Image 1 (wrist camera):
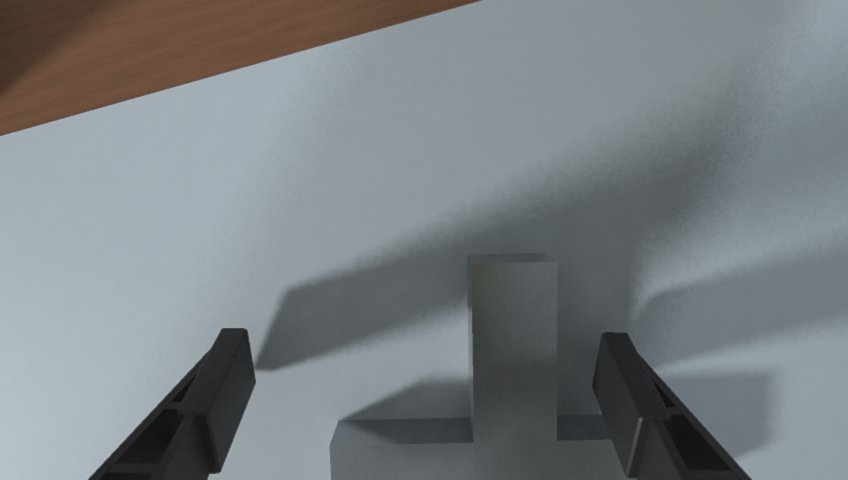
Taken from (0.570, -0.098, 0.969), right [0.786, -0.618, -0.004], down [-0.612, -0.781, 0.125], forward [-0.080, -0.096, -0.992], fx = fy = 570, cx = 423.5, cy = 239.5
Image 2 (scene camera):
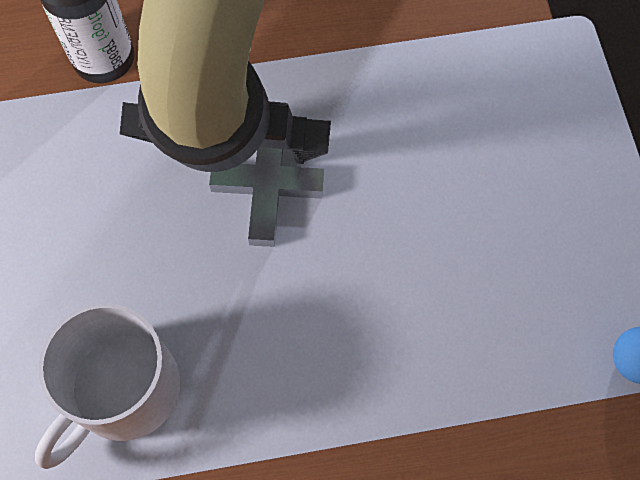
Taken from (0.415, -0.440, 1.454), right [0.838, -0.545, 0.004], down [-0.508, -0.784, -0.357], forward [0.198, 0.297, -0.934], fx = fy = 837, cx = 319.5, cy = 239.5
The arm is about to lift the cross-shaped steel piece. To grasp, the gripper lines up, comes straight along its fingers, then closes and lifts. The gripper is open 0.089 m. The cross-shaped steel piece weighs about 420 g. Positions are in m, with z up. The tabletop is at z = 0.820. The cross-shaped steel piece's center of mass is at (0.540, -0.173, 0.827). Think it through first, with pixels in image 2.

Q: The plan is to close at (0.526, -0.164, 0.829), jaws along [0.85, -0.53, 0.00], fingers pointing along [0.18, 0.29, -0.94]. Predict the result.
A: Open fingertips: (193, 179) and (301, 178)
Their height above the table: 0.009 m
Way in: a finger hits the cross-shaped steel piece at (302, 188).
Answer: A finger hits the cross-shaped steel piece on the way in.
